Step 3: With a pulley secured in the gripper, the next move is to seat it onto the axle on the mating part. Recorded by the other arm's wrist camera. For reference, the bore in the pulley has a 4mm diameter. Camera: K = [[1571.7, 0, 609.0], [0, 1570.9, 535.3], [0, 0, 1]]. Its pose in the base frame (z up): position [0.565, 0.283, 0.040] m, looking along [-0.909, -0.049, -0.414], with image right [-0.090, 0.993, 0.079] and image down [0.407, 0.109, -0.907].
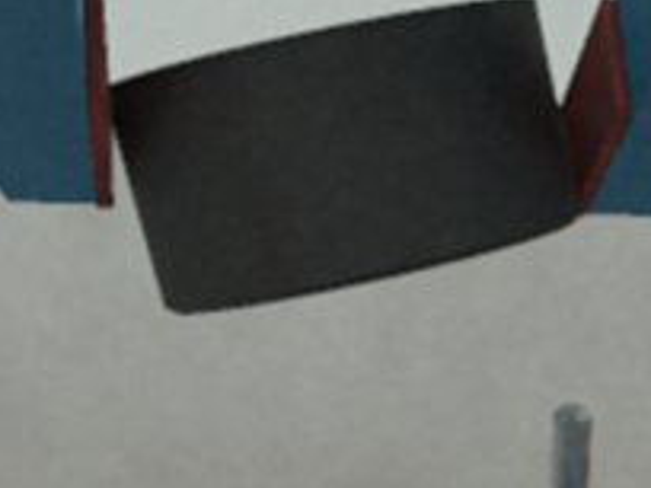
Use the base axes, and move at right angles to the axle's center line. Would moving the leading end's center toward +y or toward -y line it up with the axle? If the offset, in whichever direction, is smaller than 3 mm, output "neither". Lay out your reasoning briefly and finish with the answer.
Move to the right ≈ 19.2 mm, along [-0.17, 0.99, 0.04]
Move further from the camera ≈ -19.7 mm, along [-0.99, -0.17, 0.00]
y: 19.2 × 0.99 + -19.7 × -0.17 = 22.4 mm
Final answer: +y
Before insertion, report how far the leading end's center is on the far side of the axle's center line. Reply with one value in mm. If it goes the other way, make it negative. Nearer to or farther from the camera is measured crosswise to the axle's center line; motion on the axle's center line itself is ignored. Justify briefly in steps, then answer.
Leading end at (376, 265), axle at (572, 407)
Gap along the axis ≈ 7.9 mm
Pushed straight on, it lands at (378, 339)
Its miss has a component of 65.0 px further from the camera
Scale that way ≈ 3.3 px/mm
Offset = 65.0 / 3.3 = 19.7 mm
Final answer: 19.7
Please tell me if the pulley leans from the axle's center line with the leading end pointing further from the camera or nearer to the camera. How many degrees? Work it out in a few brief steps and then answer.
If it were straight, the pulley would be seen about 75° from end-on
It's seen about 86° from end-on
Its tail end leans 86 - 75 = 11° further from the camera, so its leading end points nearer to the camera
Final answer: nearer, 11°
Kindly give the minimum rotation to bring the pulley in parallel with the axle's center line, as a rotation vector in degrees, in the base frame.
[-15, 8, 0]
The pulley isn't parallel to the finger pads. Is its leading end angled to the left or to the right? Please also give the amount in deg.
right, 14°
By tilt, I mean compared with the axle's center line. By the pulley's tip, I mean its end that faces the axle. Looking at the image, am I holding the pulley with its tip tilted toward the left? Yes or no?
No
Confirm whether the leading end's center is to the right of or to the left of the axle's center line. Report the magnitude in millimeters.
left, 19.2 mm
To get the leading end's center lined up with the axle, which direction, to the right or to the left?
right
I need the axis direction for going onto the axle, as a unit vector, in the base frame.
[-0.01, 0.04, -1.00]
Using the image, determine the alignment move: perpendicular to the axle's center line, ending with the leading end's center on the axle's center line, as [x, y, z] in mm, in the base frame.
[16.2, 22.2, 0.6]
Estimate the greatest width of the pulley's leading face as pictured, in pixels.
425 px
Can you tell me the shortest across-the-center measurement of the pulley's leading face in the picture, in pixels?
30 px
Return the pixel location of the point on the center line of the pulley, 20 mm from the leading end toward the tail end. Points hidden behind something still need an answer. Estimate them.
(327, 65)
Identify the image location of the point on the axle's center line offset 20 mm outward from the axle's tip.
(579, 195)
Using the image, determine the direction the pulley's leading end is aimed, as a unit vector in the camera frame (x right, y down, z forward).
[0.21, 0.94, 0.26]
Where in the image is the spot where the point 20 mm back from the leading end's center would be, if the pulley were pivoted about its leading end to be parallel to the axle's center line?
(372, 63)
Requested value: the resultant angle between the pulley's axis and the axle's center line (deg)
17°
